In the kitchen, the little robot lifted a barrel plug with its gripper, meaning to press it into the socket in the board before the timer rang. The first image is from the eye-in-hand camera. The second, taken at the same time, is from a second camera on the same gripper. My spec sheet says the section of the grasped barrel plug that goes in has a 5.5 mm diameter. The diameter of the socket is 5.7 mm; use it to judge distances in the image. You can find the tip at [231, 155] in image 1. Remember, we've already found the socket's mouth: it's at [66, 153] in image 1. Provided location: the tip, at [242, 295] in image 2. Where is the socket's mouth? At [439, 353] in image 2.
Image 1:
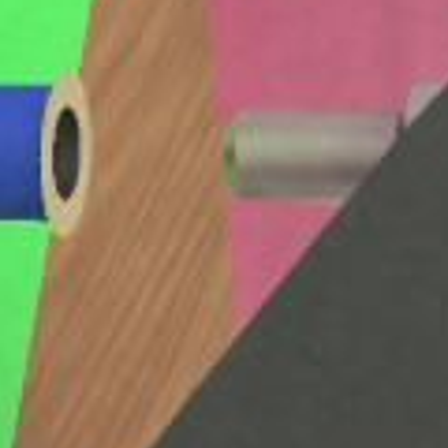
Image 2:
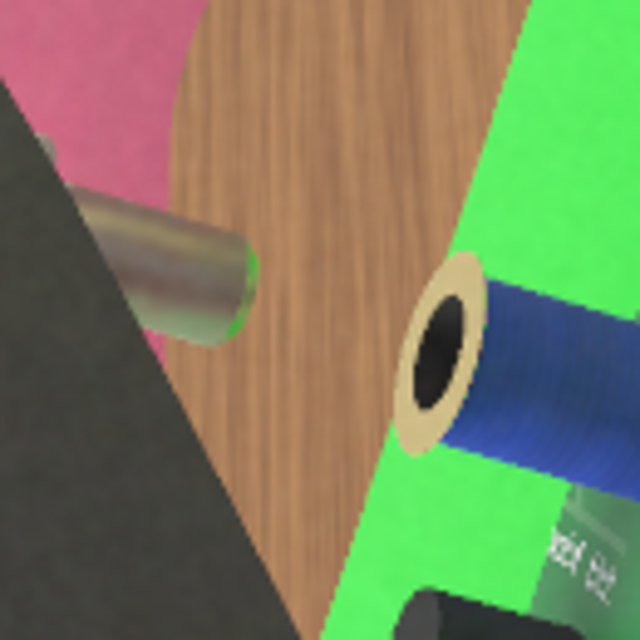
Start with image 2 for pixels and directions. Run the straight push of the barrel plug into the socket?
Yes. It's lined up and straight, so slide it straight in.

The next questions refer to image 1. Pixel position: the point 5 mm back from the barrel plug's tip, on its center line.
[314, 157]

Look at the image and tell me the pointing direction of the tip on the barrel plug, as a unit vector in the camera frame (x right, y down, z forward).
[-1.00, -0.02, 0.02]

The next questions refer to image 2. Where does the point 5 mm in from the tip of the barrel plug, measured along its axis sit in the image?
[143, 266]

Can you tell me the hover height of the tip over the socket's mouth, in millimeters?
10.0 mm

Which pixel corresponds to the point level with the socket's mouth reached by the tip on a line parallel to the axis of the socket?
[439, 353]

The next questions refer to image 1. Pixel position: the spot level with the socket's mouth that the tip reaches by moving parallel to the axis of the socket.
[65, 152]

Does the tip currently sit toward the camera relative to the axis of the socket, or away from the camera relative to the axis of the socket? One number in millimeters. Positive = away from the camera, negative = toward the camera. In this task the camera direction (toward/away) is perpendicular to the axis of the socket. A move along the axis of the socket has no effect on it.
0.0

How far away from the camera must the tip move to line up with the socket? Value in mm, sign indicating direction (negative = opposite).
0.0
